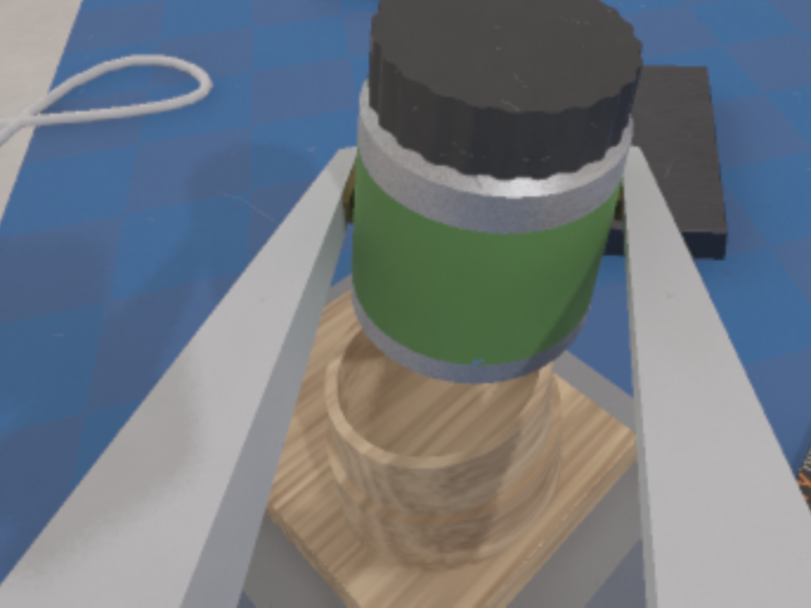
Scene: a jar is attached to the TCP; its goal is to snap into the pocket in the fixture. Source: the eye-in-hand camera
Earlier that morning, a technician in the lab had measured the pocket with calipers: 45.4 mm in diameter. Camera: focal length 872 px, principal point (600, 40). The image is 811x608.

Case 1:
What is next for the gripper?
Tilt the jar's top 9.4° to the left and 2.3° further from the camera, pivoting on its lower end. Shift the jar 8.1 mm to the left and 17.5 mm further from the camera. Then guide it straight in.
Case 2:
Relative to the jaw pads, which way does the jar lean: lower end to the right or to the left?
Left
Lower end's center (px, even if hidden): (472, 289)
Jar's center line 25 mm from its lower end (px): (487, 188)
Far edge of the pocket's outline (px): (433, 290)
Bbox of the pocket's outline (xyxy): [336, 288, 540, 457]
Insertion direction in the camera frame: [-0.01, 0.86, 0.51]
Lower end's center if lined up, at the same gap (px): (423, 232)
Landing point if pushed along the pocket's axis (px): (484, 425)
